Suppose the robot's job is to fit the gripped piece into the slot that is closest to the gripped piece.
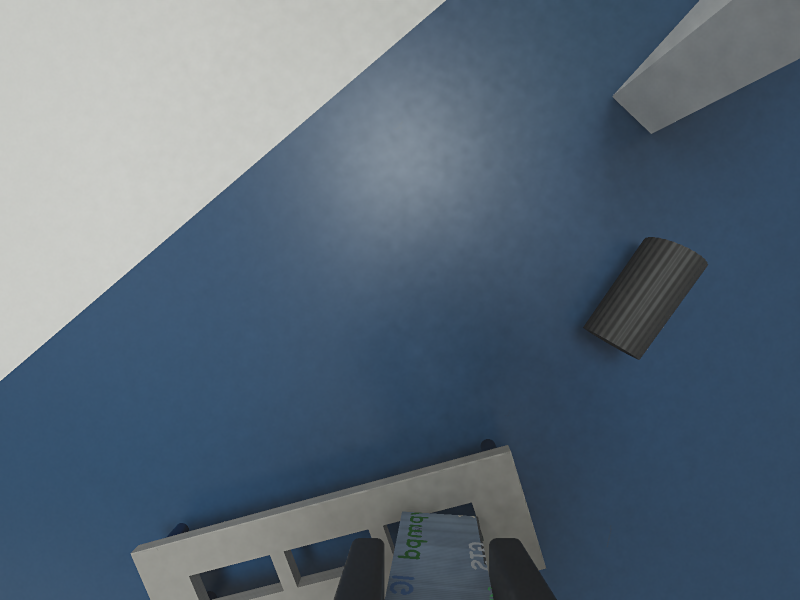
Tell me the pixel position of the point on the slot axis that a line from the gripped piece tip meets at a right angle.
(433, 540)
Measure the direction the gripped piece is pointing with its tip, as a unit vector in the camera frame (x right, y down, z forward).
[0.11, 0.04, 0.99]
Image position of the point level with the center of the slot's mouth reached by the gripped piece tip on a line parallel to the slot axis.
(439, 517)
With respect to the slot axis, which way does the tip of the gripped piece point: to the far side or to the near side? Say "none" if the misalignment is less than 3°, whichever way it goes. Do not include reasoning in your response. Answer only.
Far side
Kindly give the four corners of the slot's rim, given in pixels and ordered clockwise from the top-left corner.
(382, 525), (471, 502), (484, 540), (395, 562)
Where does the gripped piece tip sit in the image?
(439, 524)
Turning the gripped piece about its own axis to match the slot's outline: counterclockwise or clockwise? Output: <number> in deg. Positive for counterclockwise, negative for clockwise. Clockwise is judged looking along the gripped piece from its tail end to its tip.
17.6
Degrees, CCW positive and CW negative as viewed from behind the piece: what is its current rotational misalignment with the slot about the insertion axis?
-17.6°
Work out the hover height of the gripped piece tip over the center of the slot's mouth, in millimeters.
3 mm
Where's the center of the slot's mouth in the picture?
(433, 533)
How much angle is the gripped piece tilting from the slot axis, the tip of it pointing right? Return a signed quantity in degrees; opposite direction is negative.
2.8
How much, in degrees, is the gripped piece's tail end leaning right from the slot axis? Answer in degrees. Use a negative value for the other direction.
-2.8
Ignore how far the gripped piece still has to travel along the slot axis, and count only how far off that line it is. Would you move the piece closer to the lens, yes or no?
No
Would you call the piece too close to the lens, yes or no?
Yes
